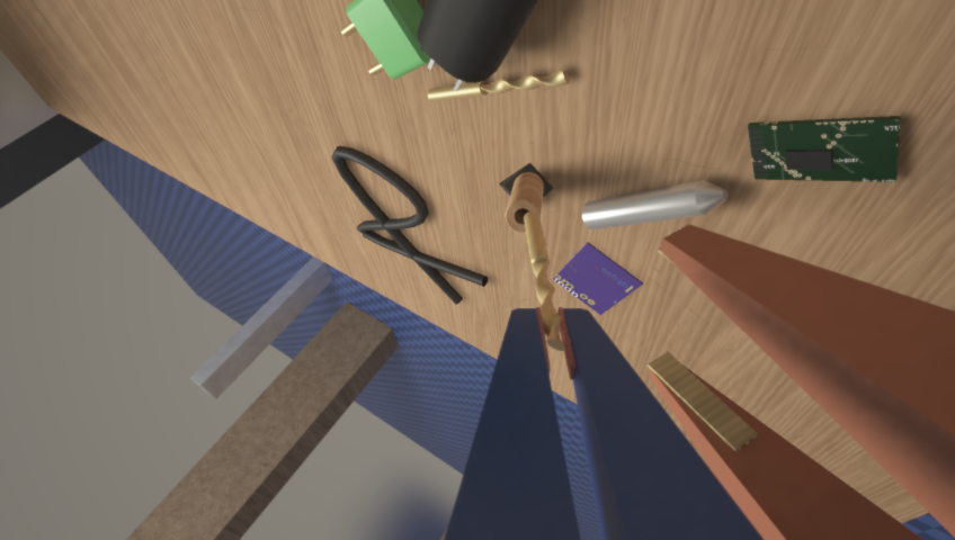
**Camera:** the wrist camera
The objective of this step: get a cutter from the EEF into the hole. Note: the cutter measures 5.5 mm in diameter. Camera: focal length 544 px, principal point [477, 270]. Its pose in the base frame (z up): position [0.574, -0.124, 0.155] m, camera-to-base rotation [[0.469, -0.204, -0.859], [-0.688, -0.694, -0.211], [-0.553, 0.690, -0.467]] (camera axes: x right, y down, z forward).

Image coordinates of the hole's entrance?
[522, 216]
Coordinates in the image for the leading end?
[531, 217]
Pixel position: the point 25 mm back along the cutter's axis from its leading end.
[538, 252]
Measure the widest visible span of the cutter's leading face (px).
13
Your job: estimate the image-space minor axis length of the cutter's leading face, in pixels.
11
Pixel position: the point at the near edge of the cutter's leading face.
[532, 212]
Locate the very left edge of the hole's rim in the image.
[514, 215]
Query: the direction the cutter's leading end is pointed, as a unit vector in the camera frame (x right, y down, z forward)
[0.00, -0.53, 0.85]
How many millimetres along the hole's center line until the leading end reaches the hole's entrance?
11.6 mm
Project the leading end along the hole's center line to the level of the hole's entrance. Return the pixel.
[533, 207]
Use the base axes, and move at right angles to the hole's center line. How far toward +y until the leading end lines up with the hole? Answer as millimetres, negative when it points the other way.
0.0
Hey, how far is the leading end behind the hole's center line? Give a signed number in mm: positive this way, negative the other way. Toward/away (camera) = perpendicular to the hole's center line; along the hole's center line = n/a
-4.2
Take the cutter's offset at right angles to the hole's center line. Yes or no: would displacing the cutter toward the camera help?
No
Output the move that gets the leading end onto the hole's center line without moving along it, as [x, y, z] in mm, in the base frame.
[-4.2, 0.0, 3.3]
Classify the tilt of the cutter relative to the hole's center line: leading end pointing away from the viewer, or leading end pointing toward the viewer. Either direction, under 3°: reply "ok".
toward
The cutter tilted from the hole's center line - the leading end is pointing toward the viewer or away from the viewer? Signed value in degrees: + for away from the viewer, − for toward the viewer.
-6
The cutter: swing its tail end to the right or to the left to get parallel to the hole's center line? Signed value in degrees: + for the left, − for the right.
9
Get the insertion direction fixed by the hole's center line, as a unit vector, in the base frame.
[-0.62, 0.00, -0.78]
